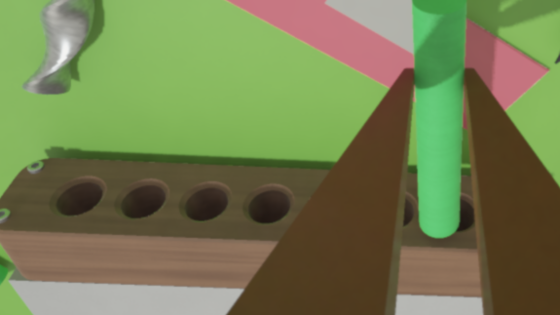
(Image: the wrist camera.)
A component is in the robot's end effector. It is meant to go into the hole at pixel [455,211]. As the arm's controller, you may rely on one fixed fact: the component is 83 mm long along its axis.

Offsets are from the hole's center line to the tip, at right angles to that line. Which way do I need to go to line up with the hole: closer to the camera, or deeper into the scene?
Deeper into the scene.
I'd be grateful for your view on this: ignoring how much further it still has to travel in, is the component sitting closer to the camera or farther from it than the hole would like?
closer
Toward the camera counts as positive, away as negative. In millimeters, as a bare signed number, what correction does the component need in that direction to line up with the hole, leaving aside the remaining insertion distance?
-5.9
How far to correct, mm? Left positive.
-4.9 mm
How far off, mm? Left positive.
4.9 mm
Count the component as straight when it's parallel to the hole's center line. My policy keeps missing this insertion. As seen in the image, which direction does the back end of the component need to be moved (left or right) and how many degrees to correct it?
Right, 3 degrees
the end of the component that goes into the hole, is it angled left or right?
right
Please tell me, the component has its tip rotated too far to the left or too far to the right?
Too far to the right.
